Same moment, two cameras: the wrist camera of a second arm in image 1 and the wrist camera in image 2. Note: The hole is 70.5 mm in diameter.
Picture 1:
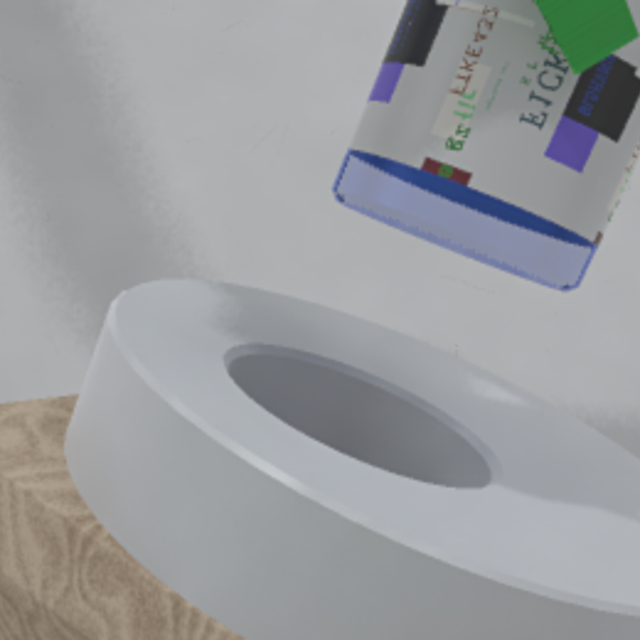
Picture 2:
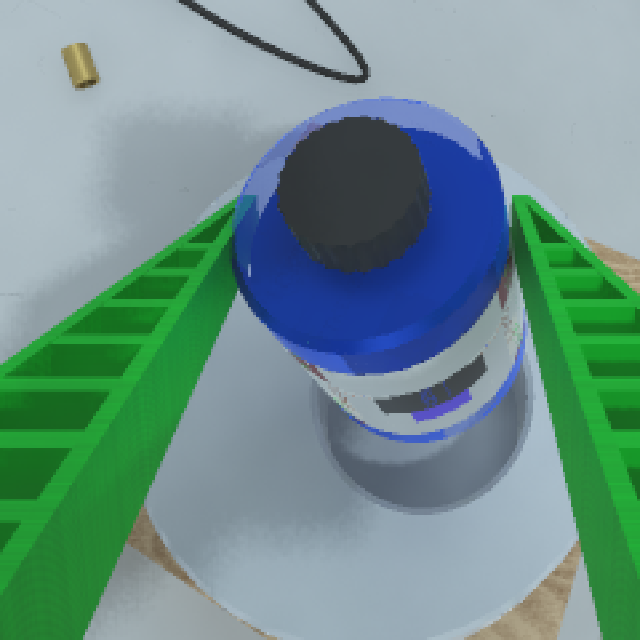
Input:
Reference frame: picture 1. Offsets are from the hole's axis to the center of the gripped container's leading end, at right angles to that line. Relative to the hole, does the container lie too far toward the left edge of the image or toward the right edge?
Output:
It lies too far toward the right edge.
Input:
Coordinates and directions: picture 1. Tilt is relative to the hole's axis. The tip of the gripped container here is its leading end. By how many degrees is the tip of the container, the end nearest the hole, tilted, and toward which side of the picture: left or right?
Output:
2° to the right
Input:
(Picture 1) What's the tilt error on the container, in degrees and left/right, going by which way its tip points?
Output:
2° right
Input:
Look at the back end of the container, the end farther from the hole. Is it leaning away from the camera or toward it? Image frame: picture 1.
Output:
Away
